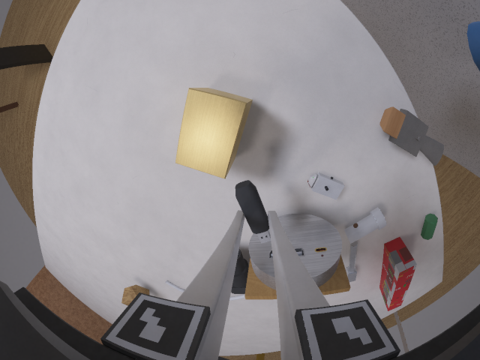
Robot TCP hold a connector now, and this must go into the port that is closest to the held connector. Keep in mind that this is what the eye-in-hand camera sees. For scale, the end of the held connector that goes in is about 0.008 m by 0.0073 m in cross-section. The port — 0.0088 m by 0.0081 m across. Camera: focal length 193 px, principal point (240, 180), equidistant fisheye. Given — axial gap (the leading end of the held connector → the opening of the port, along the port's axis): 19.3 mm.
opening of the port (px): (274, 253)
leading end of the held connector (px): (266, 239)
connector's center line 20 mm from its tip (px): (257, 219)
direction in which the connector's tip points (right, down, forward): [0.37, 0.85, 0.37]
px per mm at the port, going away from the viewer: 0.9
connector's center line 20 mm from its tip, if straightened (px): (263, 218)
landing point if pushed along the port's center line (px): (268, 255)

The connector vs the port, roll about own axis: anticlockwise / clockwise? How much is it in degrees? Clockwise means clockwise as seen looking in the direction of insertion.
Hard to tell from this view: probably between 5 degrees clockwise and 29 degrees anticlockwise. I'd look again from closer, or from another side.

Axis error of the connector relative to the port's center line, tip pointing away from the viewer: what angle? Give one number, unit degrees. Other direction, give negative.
-1

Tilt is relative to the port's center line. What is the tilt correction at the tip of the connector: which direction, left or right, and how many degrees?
Left, 12°

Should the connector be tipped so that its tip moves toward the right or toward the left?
Its tip should move toward the left.
